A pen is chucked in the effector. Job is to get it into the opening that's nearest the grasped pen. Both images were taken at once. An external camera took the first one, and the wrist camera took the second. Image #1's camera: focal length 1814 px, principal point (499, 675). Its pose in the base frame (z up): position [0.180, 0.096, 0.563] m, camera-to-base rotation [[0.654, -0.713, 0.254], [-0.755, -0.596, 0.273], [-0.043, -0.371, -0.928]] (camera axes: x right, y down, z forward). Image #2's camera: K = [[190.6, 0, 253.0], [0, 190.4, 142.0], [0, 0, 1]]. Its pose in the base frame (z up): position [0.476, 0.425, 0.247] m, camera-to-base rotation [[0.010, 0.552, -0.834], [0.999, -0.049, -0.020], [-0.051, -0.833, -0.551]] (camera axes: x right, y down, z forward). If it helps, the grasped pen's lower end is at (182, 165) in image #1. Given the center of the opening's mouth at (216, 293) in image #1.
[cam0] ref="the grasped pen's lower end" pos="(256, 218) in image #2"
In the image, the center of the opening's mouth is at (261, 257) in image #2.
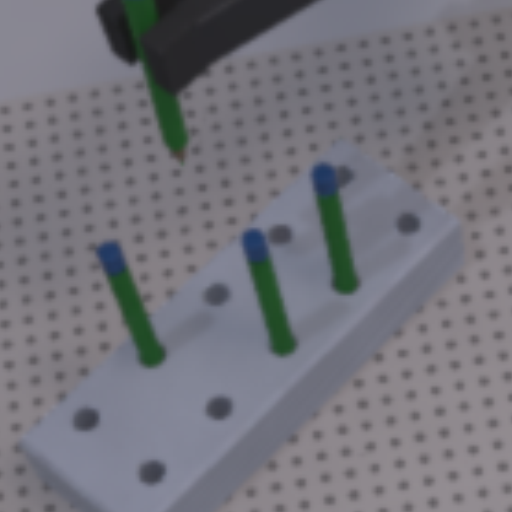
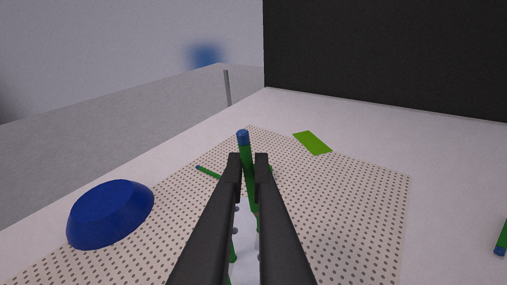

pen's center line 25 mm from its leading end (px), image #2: (253, 199)
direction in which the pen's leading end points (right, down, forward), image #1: [0.00, 0.33, 0.94]
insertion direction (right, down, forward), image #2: [0.05, 0.83, 0.55]
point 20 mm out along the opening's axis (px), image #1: (205, 260)
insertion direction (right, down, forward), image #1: [0.04, 0.37, 0.93]
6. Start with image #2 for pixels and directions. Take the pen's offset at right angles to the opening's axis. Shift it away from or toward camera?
Away
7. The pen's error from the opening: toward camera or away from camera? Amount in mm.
Toward camera, 2 mm.
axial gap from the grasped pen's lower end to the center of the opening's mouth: 71 mm
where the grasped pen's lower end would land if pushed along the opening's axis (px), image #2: (259, 258)
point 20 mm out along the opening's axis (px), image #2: (261, 247)
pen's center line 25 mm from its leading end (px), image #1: (169, 115)
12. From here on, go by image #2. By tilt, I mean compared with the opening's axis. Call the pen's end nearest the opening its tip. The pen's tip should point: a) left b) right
a
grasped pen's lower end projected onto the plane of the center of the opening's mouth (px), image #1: (224, 293)
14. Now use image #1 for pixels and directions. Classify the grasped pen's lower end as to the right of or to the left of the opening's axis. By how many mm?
3 mm right
